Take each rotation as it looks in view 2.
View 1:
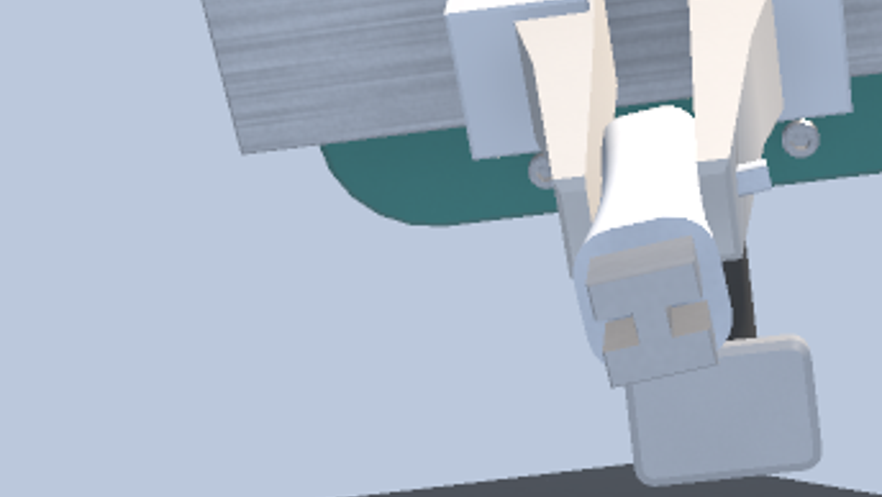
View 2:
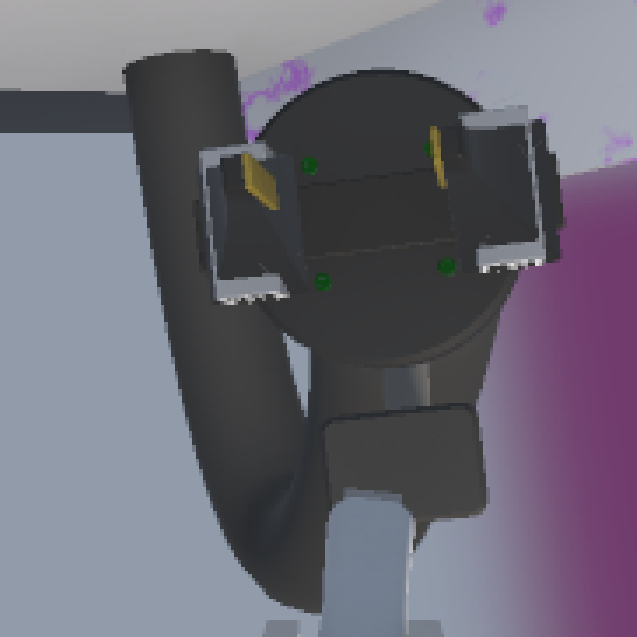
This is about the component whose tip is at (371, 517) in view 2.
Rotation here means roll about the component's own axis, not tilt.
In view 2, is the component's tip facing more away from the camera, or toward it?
Away

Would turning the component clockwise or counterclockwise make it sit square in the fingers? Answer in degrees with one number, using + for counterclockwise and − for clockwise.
+5.6

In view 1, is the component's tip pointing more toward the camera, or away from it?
Toward
